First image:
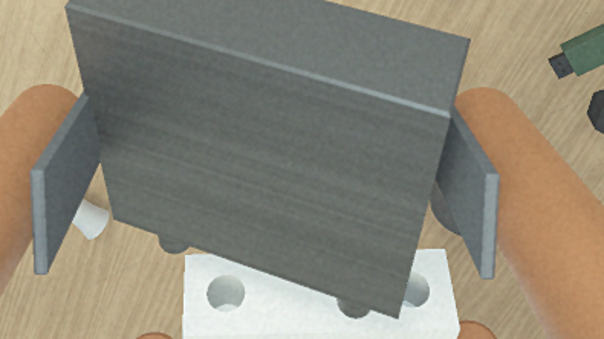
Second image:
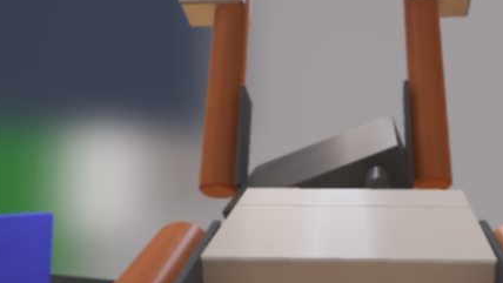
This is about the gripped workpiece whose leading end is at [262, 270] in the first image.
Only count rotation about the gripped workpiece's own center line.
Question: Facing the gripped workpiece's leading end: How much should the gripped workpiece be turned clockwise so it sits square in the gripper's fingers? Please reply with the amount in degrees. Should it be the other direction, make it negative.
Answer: 20

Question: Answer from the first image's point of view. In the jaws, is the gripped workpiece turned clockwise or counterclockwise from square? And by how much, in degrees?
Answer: 20 degrees clockwise

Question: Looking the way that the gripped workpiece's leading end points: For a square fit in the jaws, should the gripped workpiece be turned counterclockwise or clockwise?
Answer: counterclockwise

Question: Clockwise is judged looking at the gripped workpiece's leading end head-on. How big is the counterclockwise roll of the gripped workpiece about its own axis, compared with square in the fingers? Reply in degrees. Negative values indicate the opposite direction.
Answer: 20
